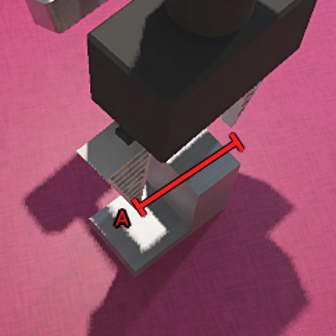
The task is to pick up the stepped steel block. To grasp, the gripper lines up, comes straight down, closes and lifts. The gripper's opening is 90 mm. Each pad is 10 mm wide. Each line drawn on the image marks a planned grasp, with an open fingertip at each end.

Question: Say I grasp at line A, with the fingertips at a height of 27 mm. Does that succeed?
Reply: Yes.
